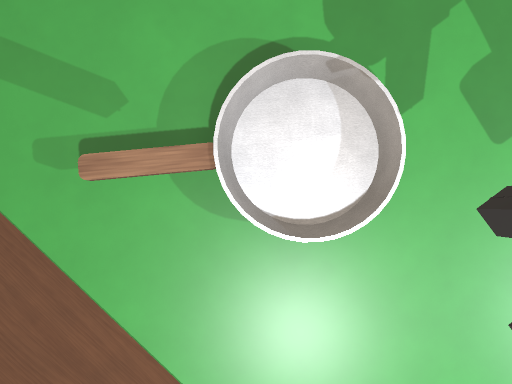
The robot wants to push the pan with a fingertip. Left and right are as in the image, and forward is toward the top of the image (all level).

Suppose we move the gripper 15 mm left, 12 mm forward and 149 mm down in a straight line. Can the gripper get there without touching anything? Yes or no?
Yes
